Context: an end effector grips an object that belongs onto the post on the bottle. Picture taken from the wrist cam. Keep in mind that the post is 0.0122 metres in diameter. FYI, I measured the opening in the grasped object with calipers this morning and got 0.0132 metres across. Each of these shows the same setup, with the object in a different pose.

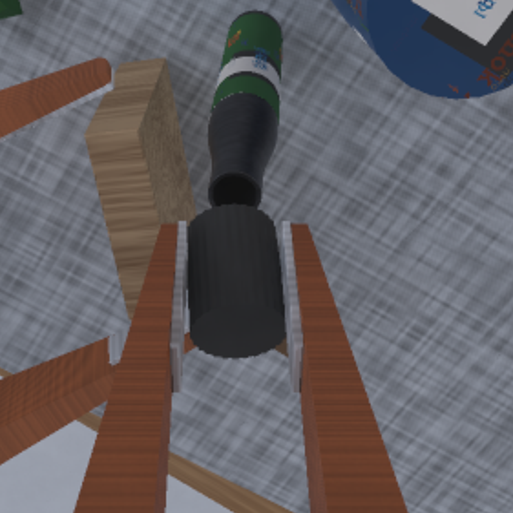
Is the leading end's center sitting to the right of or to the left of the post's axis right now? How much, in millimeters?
right, 0.2 mm
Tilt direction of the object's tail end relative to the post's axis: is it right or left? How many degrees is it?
right, 10°
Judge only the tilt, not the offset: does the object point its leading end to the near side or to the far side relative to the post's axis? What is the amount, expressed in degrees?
near side, 19°
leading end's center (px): (230, 233)
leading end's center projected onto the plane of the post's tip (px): (234, 201)

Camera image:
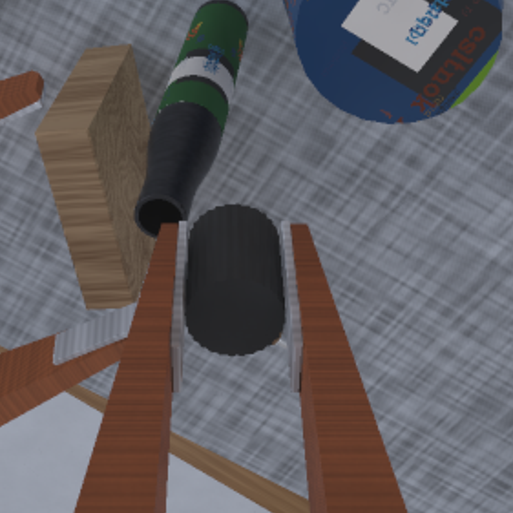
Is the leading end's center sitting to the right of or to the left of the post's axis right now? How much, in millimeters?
right, 16.7 mm
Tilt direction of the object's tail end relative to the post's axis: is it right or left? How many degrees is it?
right, 7°
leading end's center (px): (233, 241)
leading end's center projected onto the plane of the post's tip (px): (238, 214)
